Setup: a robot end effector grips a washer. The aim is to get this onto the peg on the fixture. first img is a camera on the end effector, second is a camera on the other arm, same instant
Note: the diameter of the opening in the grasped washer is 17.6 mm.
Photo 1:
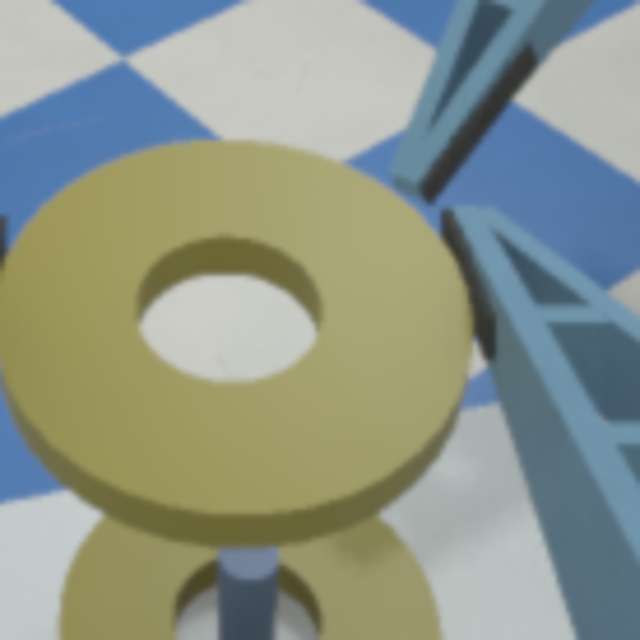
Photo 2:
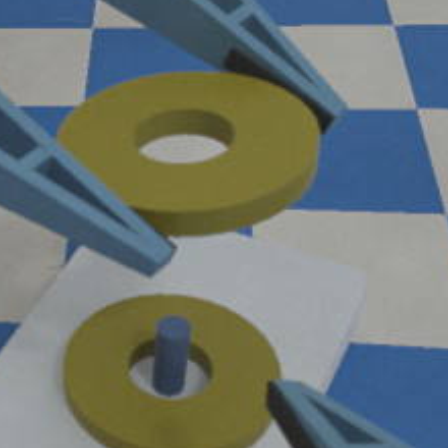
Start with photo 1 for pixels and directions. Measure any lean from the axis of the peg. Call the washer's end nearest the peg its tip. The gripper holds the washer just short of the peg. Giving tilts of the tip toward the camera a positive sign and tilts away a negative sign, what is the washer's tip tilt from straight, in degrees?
-4°
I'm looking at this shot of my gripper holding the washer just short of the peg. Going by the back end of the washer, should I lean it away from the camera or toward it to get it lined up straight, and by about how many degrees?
Away from the camera, 4°
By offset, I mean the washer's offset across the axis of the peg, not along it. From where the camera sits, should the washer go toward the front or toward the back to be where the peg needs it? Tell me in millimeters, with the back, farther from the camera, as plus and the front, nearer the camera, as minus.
+4 mm
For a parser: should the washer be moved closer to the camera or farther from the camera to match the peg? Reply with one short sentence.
It should be moved farther from the camera.
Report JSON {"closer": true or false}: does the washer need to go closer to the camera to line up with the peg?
{"closer": false}
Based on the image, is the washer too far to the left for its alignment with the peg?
Yes
